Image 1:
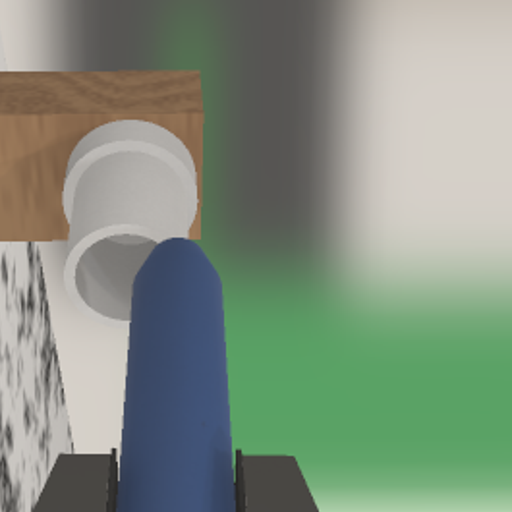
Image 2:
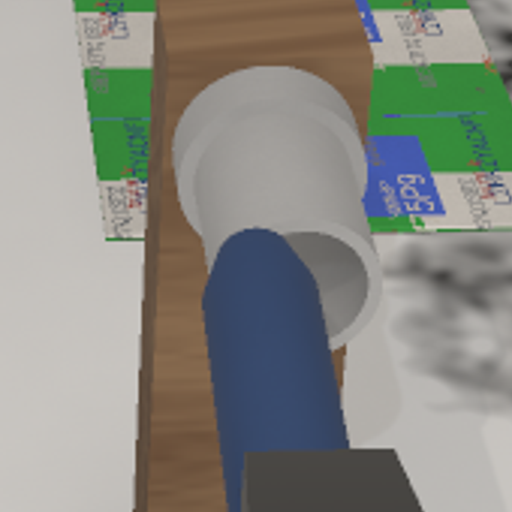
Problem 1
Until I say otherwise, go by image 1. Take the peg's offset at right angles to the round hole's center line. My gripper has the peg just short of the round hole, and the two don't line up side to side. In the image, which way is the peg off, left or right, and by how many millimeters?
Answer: Right, 7.7 mm
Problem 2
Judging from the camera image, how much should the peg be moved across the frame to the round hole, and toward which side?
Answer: 7.7 mm toward the left
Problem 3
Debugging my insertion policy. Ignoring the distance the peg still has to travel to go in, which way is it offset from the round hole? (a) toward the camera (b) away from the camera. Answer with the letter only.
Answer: a
